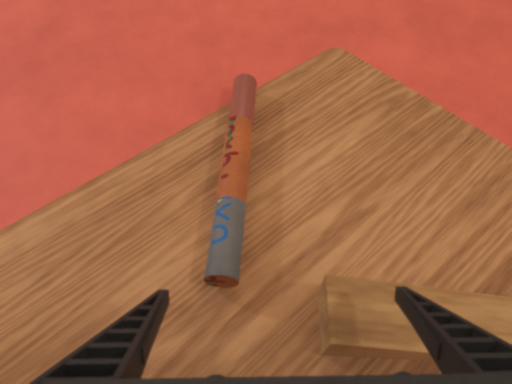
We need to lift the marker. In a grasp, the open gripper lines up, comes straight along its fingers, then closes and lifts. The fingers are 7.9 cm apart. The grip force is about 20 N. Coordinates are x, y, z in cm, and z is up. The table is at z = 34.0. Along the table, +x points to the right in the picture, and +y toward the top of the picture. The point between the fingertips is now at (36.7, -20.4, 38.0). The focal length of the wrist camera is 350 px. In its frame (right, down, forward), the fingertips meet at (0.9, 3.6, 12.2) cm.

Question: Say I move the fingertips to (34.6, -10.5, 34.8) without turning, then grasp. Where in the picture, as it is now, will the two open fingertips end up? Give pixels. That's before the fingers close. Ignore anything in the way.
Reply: (167, 146) and (301, 145)

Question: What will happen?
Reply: It's held firmly, and lifts cleanly.

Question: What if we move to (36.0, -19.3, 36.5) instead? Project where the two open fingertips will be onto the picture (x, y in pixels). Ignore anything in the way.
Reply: (163, 280) and (357, 277)
